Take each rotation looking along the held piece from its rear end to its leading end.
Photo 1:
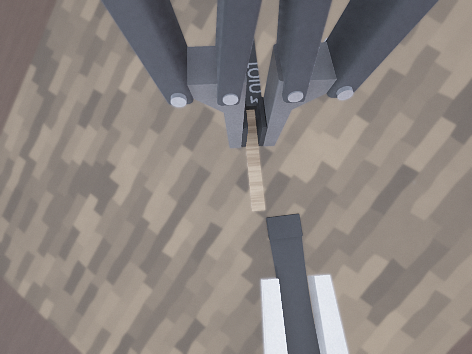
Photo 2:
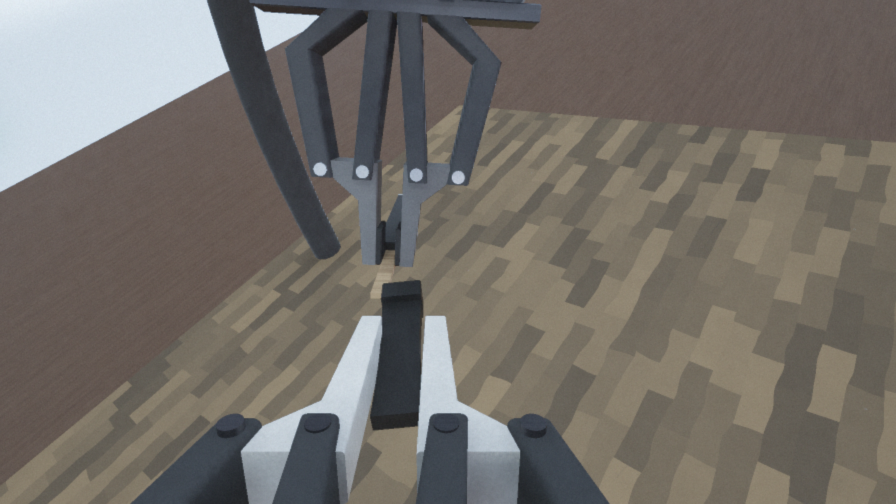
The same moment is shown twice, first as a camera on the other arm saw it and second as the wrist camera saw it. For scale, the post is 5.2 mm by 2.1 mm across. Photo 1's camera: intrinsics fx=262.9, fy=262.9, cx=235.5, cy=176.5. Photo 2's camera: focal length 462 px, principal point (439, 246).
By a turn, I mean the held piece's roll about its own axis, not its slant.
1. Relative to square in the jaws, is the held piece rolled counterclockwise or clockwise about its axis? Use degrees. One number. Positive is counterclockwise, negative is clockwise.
5
